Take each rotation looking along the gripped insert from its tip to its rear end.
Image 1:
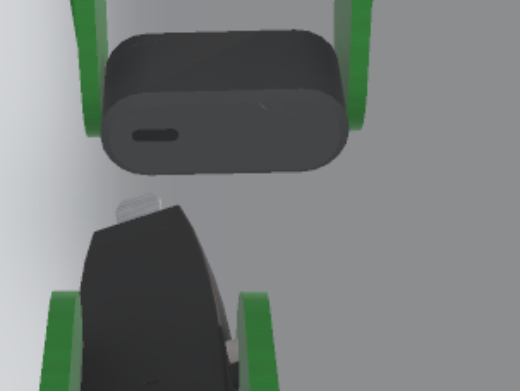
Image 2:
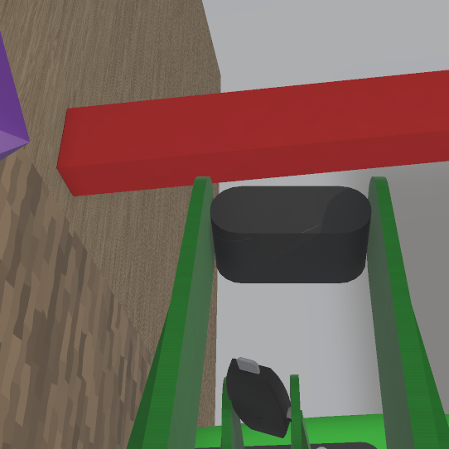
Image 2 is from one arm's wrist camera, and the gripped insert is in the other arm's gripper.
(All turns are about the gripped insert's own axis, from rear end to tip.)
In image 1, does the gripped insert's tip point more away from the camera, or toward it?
Away
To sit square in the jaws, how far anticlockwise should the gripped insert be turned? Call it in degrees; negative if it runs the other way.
+19.3
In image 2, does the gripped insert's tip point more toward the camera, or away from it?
Toward
